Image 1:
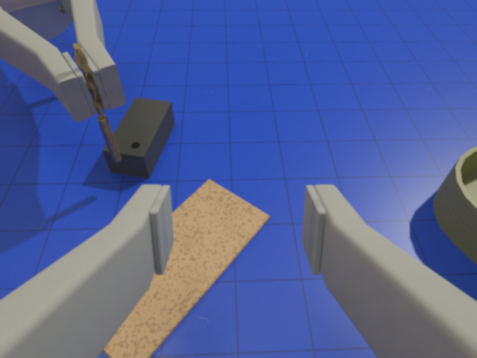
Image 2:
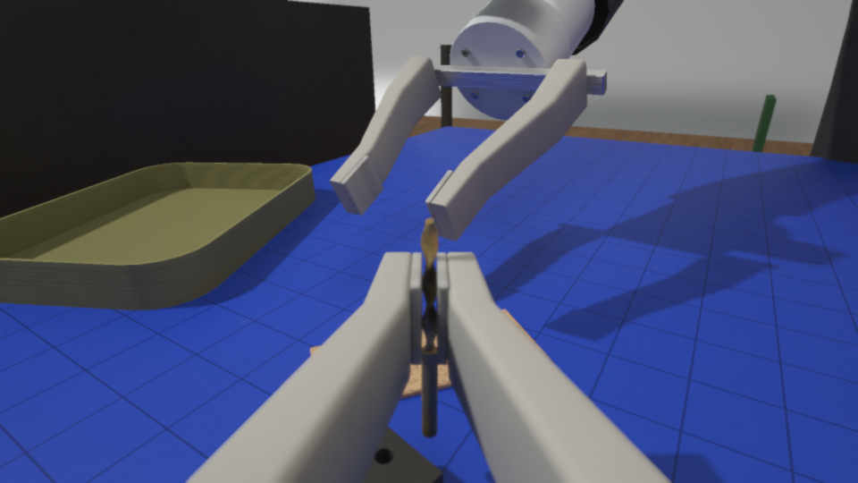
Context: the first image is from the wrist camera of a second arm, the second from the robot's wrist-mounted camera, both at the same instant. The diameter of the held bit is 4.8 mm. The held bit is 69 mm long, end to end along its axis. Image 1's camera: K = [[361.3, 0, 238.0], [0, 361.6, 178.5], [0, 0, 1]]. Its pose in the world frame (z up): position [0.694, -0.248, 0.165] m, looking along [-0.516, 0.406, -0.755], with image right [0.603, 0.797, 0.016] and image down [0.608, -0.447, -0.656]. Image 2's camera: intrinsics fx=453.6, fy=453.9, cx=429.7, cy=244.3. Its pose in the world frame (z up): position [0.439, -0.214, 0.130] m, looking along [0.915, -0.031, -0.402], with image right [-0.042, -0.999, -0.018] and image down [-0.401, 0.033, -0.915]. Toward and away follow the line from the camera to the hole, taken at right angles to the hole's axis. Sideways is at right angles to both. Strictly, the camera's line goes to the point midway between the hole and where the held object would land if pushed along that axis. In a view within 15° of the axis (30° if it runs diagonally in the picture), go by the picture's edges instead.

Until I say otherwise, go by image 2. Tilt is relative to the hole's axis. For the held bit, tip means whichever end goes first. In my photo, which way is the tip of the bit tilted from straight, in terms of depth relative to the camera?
Toward the camera
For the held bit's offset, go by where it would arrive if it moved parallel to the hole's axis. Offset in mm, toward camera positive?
-6 mm
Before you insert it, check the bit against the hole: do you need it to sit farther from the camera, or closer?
Closer
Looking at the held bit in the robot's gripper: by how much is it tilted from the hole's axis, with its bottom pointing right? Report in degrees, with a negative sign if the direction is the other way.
-1.2
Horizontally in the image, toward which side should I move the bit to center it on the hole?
The left.
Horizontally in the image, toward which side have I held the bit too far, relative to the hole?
The right.
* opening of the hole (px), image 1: (135, 145)
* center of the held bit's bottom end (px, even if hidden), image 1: (117, 160)
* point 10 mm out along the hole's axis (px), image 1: (131, 132)
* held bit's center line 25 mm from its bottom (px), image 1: (105, 126)
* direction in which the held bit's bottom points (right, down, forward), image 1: [-0.02, 0.62, 0.78]
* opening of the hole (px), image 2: (384, 455)
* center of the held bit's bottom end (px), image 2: (429, 433)
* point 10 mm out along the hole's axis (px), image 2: (382, 430)
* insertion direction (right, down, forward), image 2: [0.02, 0.92, 0.40]
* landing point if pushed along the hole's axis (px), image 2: (429, 436)
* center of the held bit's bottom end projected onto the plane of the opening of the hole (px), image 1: (117, 161)
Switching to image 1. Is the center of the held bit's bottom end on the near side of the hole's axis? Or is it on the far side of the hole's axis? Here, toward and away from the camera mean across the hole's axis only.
near side
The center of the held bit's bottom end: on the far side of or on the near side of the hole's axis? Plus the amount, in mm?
10 mm to the near side
